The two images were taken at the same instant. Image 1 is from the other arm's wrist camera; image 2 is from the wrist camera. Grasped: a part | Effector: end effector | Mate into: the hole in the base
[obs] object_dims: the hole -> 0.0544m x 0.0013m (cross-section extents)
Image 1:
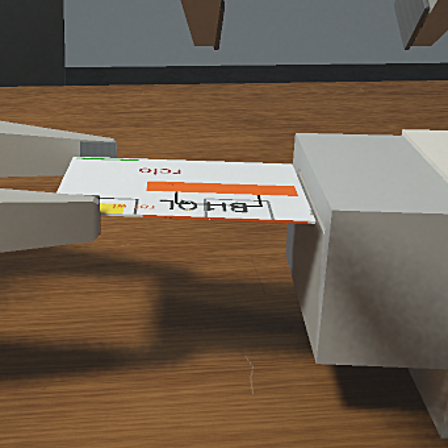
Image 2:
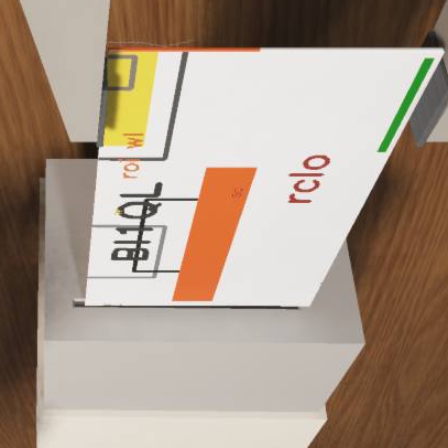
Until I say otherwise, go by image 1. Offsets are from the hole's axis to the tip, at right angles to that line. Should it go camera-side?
Yes.
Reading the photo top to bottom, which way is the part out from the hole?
Toward the top
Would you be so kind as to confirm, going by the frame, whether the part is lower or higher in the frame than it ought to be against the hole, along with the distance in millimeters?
Higher, 2.1 mm
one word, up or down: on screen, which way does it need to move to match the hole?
down
